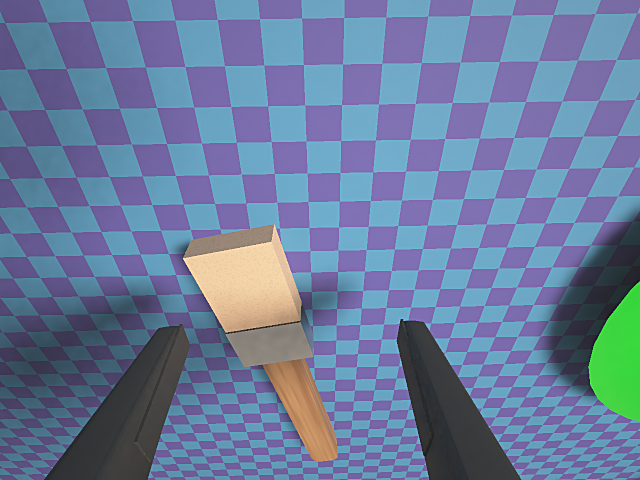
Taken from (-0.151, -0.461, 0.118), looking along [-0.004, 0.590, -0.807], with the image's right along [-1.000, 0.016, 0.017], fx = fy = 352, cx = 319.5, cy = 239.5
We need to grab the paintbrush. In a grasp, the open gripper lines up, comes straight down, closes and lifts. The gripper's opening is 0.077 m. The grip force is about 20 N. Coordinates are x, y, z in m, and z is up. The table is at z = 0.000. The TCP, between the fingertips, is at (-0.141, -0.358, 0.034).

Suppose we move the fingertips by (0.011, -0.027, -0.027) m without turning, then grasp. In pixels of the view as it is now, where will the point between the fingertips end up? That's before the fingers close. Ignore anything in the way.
(263, 229)

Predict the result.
A finger catches its edge, and pushes it aside.
